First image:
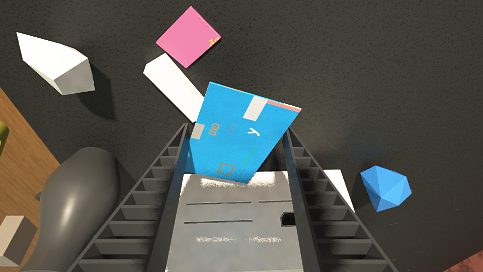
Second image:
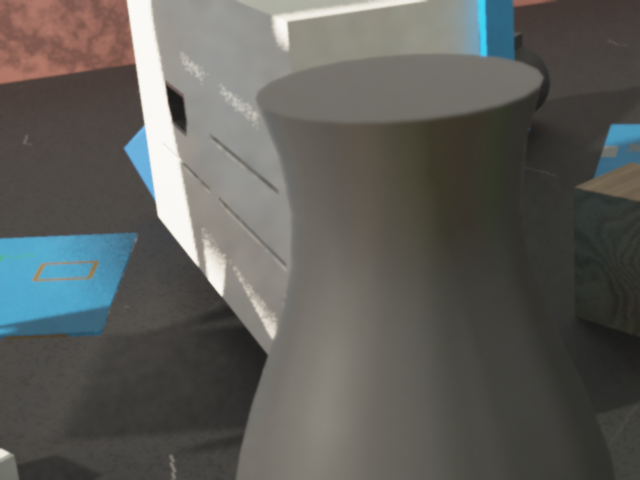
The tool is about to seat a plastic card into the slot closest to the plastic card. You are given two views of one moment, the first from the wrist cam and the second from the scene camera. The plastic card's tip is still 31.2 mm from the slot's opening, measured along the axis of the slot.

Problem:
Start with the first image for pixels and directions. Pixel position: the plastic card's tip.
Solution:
(214, 177)
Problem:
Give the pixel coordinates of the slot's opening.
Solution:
(218, 203)
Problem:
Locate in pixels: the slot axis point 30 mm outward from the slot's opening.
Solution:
(216, 183)
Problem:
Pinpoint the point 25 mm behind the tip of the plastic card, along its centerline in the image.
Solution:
(224, 158)
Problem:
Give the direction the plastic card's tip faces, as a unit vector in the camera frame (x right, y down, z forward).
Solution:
[-0.35, 0.61, 0.71]
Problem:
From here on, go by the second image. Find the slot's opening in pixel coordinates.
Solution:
(248, 229)
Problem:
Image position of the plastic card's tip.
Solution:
(121, 279)
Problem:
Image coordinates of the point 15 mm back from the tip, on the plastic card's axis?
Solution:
(55, 281)
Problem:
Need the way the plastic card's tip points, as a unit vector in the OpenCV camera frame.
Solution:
[1.00, -0.04, 0.00]
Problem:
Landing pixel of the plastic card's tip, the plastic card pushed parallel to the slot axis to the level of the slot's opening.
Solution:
(252, 251)
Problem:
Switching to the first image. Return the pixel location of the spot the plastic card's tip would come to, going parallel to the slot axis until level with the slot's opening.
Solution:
(216, 197)
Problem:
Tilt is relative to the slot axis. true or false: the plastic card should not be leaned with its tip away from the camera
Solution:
true
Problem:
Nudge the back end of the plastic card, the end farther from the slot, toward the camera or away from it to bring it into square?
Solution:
Away from it
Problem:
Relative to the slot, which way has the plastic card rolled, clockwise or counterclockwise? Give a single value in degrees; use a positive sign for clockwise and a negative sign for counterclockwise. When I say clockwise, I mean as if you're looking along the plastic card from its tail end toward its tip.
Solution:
2
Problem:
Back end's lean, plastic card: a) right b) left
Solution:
a
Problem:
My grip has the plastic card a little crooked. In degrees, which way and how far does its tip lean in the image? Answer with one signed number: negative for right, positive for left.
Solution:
20°
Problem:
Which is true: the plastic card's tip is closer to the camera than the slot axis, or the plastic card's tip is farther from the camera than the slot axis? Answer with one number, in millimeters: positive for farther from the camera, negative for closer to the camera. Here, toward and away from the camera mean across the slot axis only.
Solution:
5.1
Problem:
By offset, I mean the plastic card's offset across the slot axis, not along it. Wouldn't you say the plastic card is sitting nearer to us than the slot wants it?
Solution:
No
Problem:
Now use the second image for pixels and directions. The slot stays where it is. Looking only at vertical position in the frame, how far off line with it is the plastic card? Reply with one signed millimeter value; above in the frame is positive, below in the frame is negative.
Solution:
-5.2 mm
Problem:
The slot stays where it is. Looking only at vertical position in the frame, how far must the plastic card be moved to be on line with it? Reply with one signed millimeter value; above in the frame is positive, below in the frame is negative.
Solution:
+5.2 mm
